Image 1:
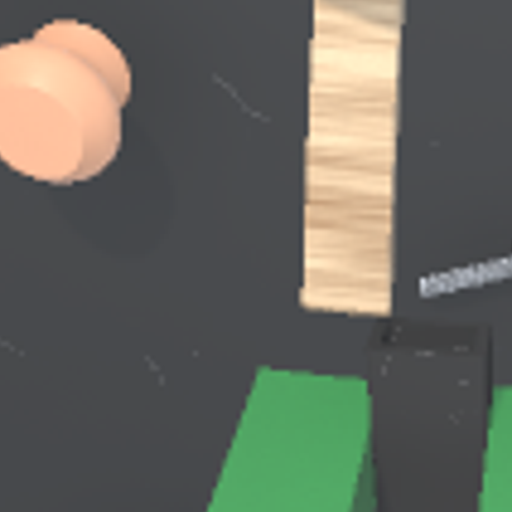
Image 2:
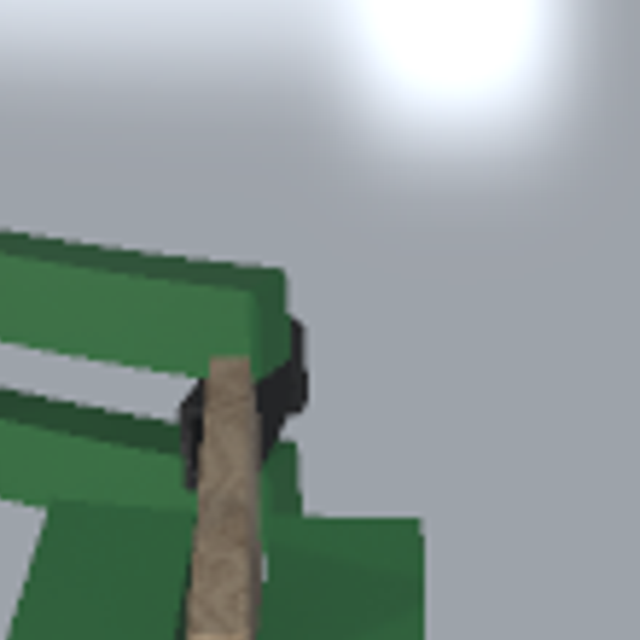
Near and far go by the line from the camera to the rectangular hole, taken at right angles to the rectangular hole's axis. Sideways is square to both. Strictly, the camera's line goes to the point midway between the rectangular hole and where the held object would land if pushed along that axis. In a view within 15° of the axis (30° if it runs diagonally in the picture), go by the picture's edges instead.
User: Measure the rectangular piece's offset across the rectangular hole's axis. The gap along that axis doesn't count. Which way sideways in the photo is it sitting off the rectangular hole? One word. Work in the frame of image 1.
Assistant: left

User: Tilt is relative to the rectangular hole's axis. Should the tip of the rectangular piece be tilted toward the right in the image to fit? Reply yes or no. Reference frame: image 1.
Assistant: yes

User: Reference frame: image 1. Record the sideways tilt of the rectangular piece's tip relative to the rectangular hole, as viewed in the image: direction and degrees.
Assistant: Left, 4°

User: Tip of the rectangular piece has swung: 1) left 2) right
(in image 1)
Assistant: 1

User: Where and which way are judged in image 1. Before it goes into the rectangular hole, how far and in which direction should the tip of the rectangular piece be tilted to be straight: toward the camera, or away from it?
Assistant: 11° away from the camera

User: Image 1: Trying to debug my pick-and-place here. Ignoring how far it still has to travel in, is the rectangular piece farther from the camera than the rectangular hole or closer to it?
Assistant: Farther
